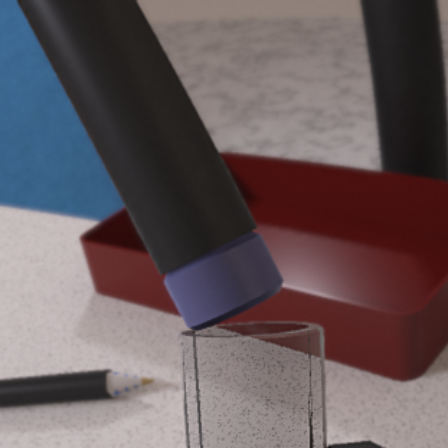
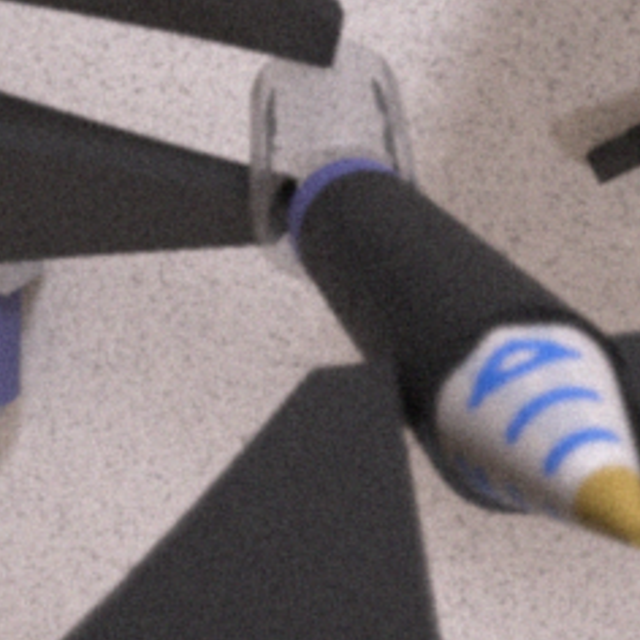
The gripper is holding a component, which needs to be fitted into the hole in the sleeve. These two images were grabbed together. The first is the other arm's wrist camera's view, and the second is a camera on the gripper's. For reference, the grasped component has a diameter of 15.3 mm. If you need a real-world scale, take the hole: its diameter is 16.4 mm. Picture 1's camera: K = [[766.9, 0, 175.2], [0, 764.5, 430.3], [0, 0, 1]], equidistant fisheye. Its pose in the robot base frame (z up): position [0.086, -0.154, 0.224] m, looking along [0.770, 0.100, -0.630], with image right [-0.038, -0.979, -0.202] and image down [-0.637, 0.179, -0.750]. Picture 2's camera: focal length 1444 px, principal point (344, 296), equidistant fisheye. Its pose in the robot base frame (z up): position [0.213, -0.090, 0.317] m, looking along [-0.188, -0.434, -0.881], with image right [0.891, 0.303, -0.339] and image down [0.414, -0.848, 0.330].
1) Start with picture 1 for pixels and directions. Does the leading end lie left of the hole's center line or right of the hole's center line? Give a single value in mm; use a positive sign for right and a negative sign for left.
-1.6
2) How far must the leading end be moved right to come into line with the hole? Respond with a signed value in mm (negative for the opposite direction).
1.6
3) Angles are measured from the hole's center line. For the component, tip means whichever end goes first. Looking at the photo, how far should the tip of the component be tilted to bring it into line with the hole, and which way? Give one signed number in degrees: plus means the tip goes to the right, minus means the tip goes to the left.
-23°
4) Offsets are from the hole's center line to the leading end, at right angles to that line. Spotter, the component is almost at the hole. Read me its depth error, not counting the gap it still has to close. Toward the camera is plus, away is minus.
-1.0 mm
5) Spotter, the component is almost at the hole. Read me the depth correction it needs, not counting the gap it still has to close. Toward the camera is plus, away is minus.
+1.0 mm
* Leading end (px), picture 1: (238, 309)
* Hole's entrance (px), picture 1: (250, 328)
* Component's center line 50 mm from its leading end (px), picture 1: (80, 8)
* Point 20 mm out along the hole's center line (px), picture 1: (241, 187)
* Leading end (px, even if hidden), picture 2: (351, 222)
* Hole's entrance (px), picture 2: (337, 217)
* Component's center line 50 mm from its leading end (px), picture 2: (458, 336)
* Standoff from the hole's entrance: 2.7 mm
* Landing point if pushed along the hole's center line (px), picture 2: (350, 209)
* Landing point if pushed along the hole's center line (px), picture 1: (239, 328)
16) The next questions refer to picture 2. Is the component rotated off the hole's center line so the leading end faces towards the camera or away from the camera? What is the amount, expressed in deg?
Away, 21 degrees
